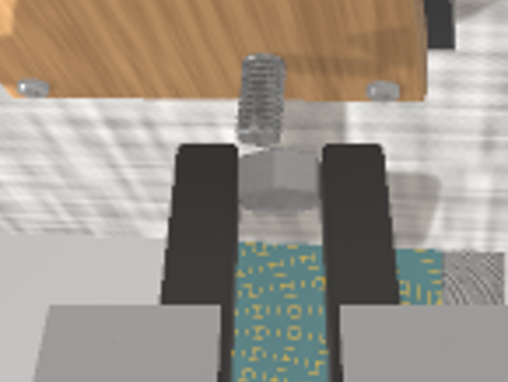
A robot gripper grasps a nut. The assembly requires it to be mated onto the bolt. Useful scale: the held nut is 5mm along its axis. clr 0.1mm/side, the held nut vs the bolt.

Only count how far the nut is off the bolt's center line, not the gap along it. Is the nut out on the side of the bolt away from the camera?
No
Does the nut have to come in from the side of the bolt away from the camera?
No
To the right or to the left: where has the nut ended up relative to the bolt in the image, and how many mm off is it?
To the right, 3.0 mm
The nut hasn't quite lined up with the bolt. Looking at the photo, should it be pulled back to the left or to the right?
It should be pulled back to the left.
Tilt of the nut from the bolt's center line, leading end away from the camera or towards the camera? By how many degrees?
Away, 0.4°
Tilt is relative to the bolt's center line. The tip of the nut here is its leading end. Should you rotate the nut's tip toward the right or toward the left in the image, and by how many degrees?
Toward the right, 4.3°
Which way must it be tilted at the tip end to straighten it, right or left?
right
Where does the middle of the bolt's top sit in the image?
(257,139)
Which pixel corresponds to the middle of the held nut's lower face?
(280,161)
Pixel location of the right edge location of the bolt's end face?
(280,141)
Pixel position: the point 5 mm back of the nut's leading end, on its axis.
(280,200)
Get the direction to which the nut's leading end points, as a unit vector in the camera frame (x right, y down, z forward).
[0.00, -0.91, 0.41]
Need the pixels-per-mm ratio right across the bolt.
7.8
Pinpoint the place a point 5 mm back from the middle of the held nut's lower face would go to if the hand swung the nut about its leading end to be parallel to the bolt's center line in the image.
(277,200)
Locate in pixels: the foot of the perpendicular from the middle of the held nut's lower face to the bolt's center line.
(254,176)
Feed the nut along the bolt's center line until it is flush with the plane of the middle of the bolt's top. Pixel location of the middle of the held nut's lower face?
(283,123)
